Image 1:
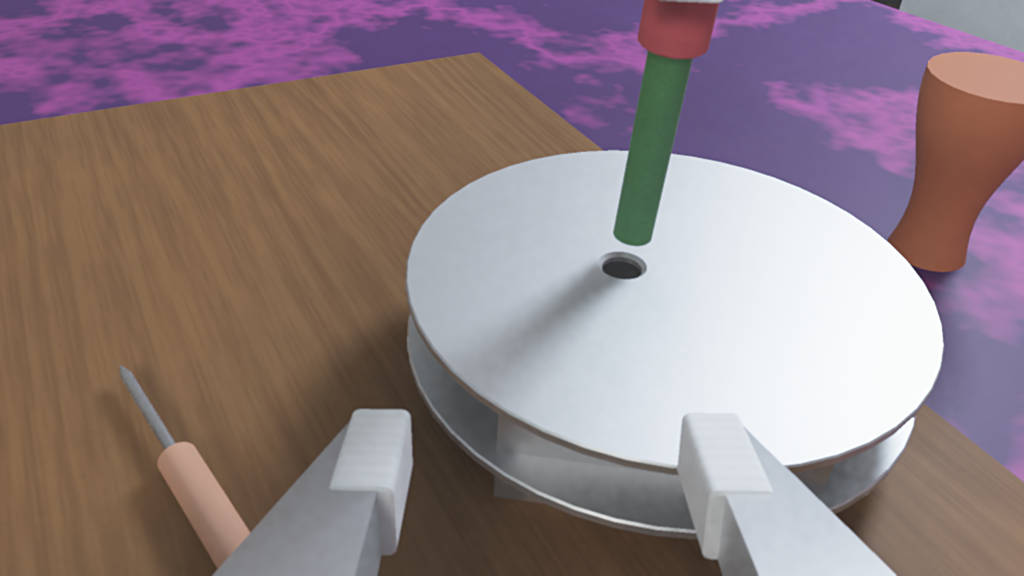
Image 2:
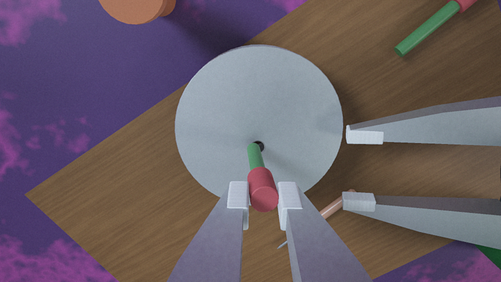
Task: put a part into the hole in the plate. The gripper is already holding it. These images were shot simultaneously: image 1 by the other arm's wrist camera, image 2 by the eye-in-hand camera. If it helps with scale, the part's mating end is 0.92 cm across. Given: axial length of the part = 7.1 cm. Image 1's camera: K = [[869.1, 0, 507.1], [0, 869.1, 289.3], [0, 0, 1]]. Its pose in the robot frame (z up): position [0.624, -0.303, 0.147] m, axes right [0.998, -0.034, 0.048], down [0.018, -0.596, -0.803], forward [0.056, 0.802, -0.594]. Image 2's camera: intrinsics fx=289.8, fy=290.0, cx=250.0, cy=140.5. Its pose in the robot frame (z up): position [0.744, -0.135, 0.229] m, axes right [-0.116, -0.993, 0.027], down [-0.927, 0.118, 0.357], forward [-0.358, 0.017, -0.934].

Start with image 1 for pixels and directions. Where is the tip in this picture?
(632, 234)
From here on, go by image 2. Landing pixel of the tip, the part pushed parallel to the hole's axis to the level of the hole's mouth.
(253, 145)
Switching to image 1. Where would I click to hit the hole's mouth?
(622, 265)
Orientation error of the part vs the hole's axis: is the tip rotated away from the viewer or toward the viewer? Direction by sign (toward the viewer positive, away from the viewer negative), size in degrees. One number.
-2.2
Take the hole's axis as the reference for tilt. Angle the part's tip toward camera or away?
toward
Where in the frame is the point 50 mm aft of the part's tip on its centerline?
(675, 29)
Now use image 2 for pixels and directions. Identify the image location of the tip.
(253, 149)
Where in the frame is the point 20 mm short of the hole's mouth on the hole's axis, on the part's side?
(259, 158)
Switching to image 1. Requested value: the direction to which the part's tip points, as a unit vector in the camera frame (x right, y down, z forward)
[-0.08, 0.77, 0.63]
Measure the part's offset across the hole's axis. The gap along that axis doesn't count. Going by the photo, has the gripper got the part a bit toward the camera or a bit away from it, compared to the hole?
A bit away from the camera, 3.8 mm.
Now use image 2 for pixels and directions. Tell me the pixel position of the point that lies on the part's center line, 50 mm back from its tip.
(260, 180)
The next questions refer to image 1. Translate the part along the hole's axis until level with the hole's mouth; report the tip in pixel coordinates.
(628, 257)
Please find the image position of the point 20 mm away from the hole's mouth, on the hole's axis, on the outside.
(634, 191)
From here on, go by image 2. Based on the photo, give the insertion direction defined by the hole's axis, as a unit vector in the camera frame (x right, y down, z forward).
[-0.03, -0.36, 0.93]
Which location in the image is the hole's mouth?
(257, 147)
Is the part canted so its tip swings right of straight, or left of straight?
Left
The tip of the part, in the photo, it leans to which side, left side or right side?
left
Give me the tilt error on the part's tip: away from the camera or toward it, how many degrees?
Away from the camera, 1.8°
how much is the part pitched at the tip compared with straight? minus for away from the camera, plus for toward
-1.8°
